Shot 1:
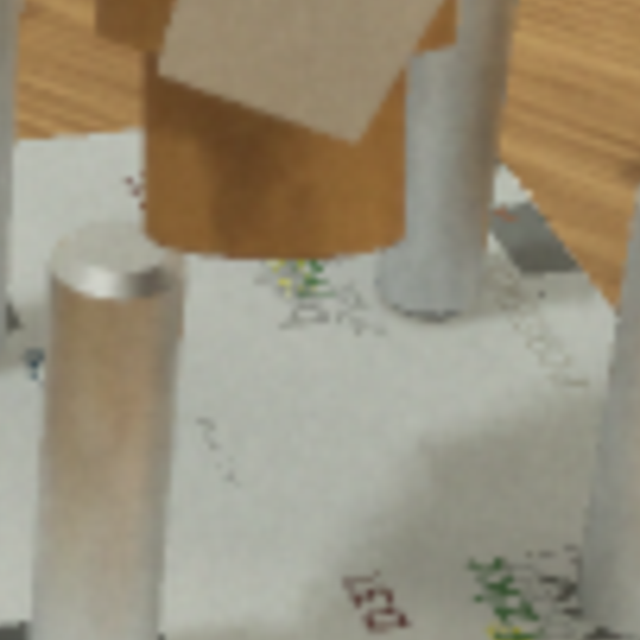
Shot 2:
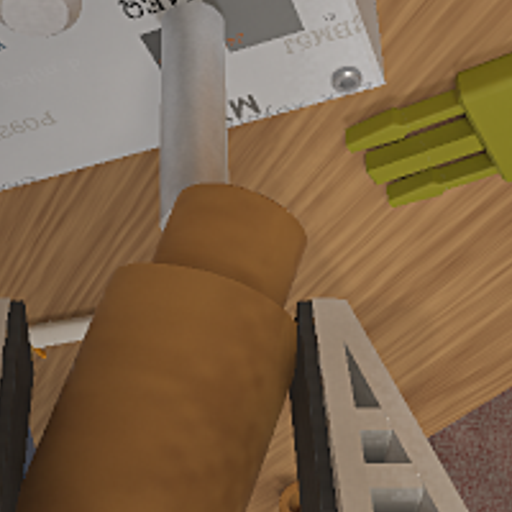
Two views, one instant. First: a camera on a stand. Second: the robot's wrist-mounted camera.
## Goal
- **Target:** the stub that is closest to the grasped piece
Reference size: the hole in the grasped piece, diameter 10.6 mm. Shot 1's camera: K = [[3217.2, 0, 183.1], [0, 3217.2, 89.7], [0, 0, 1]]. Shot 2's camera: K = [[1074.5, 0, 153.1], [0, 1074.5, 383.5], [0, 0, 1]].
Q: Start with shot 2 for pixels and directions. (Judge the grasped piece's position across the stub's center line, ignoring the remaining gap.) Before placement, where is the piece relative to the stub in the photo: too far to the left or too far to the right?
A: It's too far to the right.

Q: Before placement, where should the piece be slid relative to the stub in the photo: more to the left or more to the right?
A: It should be slid more to the left.

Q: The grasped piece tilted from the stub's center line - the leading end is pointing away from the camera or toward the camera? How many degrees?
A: Toward, 5 deg

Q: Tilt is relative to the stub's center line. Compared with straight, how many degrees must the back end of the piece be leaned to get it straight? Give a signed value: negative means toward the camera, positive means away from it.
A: -5°

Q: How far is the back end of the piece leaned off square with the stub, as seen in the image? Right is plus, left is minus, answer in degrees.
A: -21°

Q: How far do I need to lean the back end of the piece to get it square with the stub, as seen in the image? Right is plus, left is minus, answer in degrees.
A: 21°

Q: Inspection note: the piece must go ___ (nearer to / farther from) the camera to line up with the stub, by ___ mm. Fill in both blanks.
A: Farther from, 10.9 mm
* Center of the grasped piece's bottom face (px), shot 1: (273, 236)
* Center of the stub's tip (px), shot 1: (119, 245)
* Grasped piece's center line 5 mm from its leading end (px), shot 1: (273, 165)
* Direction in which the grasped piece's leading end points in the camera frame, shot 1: [0.00, 0.99, 0.14]
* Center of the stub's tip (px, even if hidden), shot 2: (195, 233)
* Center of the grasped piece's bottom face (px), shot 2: (241, 222)
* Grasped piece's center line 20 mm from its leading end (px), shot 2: (189, 354)
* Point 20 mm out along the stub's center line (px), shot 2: (197, 357)
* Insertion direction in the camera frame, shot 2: [0.00, -0.90, 0.43]
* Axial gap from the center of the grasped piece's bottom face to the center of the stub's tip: 5.8 mm
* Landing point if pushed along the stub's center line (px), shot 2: (240, 186)
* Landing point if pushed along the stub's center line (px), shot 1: (266, 306)
